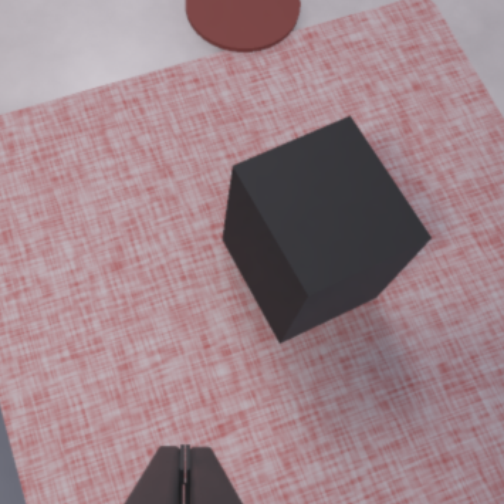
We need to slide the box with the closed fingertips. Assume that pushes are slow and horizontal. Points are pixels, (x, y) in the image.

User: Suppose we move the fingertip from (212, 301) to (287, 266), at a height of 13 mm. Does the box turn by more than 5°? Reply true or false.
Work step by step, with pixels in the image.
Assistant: In the image, it goes mostly right.
The center of mass is at (312, 239). Projected to the push's height, it's at (301, 260).
The push's line passes through the center of mass.
Pushing right, through the center of mass, slides it with almost no turn.
Answer: false
